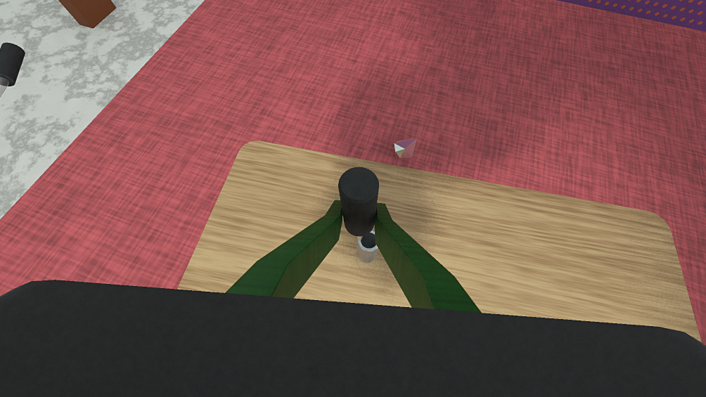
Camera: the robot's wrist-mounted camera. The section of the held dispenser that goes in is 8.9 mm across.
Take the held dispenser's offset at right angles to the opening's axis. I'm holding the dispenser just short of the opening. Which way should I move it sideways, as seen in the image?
Right.

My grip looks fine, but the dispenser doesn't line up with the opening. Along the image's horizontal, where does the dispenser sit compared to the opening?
To the left of it.

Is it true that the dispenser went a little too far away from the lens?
No

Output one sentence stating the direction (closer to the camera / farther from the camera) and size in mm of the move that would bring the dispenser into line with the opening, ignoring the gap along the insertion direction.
Move it 3 mm farther from the camera.

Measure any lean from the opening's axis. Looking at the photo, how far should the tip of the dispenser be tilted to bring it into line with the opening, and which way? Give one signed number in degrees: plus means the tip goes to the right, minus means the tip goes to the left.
-2°

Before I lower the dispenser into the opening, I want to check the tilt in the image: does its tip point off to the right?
Yes

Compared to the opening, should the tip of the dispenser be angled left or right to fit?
Left.
